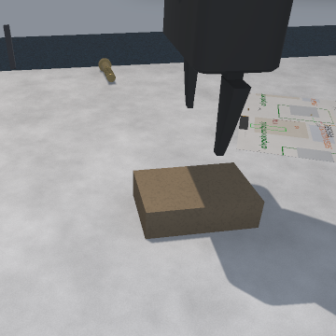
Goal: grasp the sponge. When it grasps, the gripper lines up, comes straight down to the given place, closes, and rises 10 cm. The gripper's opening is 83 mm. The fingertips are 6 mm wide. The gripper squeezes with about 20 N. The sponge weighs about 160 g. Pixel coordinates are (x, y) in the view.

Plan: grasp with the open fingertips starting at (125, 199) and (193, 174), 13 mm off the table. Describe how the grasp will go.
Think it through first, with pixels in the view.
Way in: clear.
The fingers overlap it by 15 mm from their tips.
They meet a corner or a slope.
That's too steep for friction to hold.
Answer: It slips out as the fingers close.
